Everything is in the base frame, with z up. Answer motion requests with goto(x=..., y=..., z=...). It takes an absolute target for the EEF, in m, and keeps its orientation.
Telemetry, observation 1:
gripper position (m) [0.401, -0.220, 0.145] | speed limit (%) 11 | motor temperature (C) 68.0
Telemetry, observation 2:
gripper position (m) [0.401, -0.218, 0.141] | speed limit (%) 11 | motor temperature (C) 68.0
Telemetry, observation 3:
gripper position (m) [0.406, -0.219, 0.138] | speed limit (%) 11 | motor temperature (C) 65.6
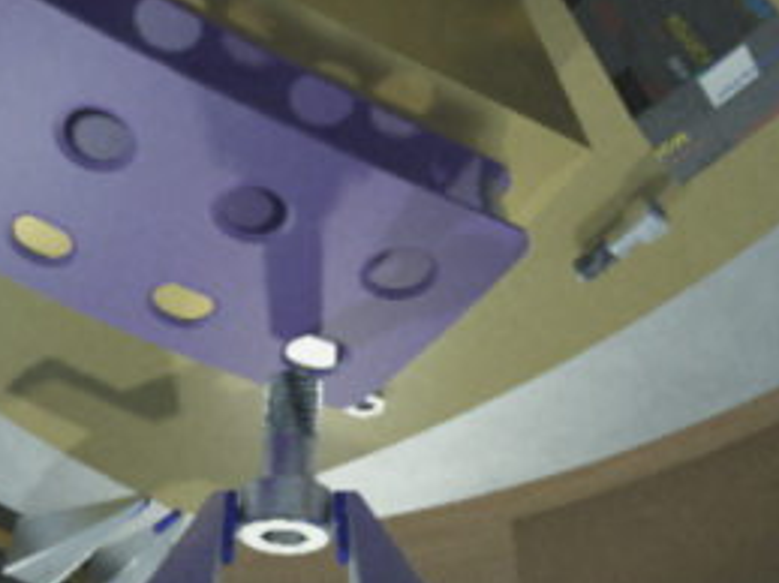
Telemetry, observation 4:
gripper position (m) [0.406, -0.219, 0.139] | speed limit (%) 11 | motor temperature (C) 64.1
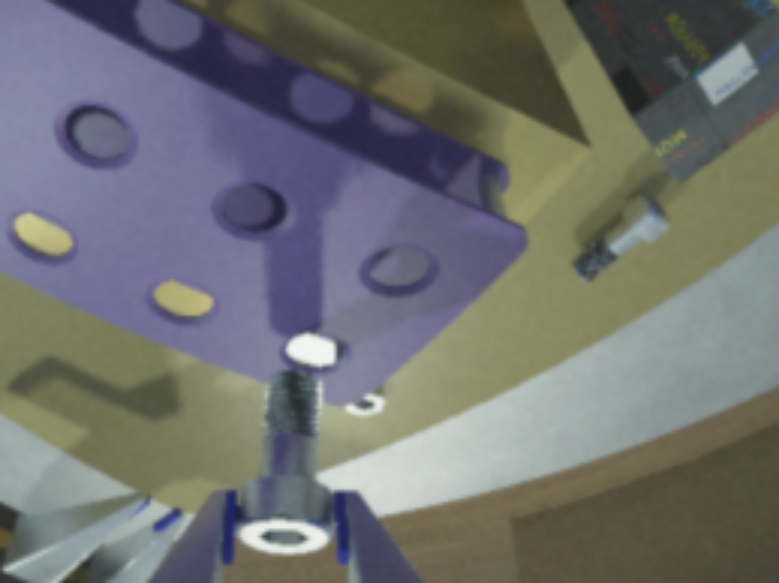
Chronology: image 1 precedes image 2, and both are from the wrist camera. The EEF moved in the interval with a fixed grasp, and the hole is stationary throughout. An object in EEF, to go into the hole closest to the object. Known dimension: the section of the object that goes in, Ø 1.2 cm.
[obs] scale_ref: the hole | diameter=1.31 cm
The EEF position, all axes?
[0.406, -0.219, 0.139]

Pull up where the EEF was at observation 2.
[0.401, -0.218, 0.141]

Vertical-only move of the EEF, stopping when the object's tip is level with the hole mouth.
goto(x=0.406, y=-0.219, z=0.131)
